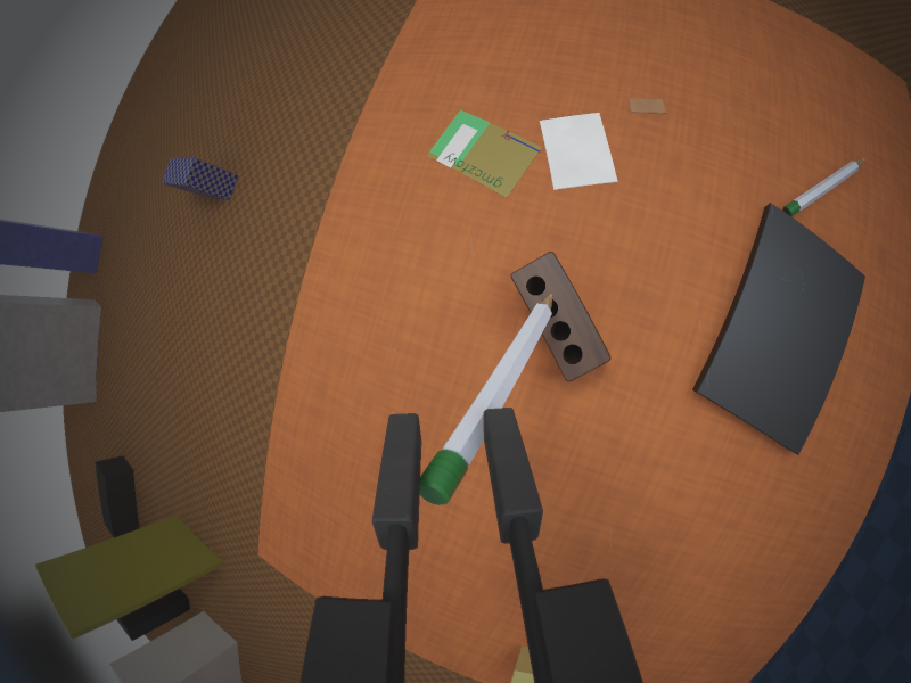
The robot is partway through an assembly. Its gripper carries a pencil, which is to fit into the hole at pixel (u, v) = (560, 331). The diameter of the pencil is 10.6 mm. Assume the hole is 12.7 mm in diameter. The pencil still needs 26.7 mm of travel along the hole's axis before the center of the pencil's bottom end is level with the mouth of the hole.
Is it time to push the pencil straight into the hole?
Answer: No. Tilt the pencil's tail end 10 degrees to the right and 28 degrees toward the top of the picture, pivoting on its leading end. Shift the pencil 3.9 mm to the right and 20.1 mm toward the bottom of the picture. Then push it straight in.
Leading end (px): [551, 294]
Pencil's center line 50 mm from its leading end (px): [528, 336]
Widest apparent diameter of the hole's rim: 20 px
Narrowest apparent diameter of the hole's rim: 20 px
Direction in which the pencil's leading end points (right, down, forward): [0.43, -0.48, 0.76]
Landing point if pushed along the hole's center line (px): [554, 299]
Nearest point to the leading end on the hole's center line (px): [558, 330]
